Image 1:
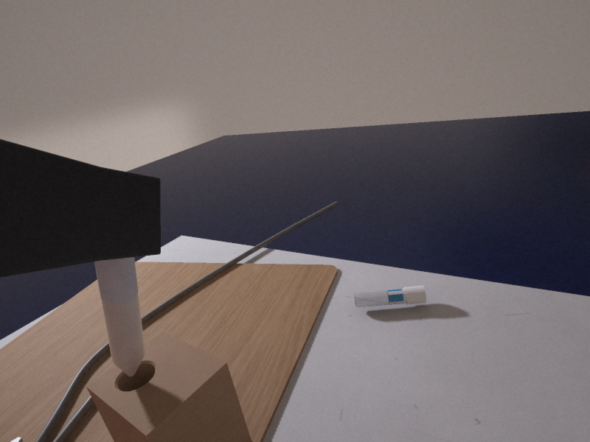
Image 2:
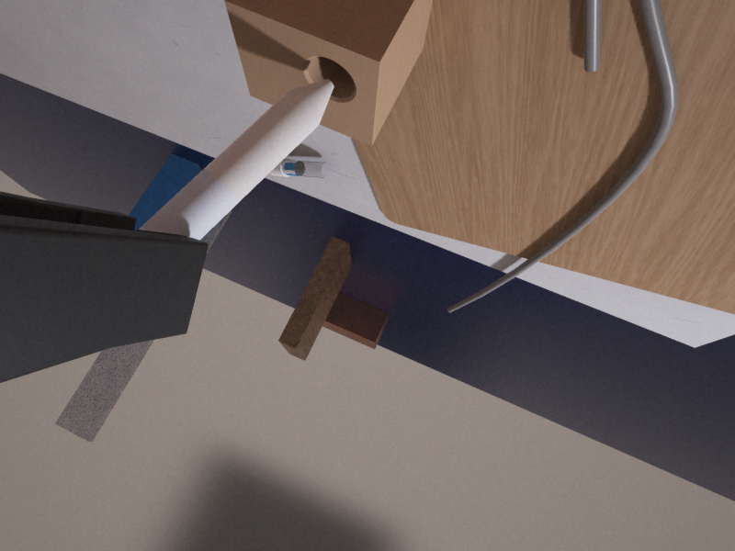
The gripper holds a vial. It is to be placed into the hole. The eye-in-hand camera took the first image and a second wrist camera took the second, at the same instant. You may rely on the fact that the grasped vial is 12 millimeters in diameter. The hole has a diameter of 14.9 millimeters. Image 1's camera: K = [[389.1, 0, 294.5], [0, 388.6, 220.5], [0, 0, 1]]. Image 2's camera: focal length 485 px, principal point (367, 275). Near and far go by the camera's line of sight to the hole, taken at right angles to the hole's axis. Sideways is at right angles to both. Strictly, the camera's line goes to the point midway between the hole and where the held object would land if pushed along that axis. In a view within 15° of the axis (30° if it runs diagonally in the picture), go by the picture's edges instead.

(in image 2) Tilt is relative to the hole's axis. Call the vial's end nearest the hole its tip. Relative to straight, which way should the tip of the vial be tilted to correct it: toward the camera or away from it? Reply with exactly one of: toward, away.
away
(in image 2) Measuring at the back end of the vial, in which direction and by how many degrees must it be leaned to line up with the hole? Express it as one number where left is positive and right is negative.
-15°
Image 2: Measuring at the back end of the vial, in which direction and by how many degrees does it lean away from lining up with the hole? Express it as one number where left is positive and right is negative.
+15°
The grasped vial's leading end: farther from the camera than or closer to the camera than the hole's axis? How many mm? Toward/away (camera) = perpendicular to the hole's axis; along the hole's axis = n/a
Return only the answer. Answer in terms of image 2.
closer, 1 mm
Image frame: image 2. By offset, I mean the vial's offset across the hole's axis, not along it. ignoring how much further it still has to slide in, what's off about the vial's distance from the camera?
it's too close
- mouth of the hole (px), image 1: (136, 375)
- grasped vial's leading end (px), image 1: (131, 373)
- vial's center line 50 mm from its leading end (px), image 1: (116, 274)
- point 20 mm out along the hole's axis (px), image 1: (118, 336)
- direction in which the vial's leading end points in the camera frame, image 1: [-0.11, 0.86, 0.49]
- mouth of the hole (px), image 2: (329, 80)
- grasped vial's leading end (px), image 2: (330, 83)
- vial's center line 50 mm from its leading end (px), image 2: (198, 207)
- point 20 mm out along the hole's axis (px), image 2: (297, 134)
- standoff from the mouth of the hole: 2 mm
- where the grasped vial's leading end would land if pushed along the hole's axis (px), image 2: (332, 79)
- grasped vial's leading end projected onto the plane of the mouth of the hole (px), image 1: (132, 376)
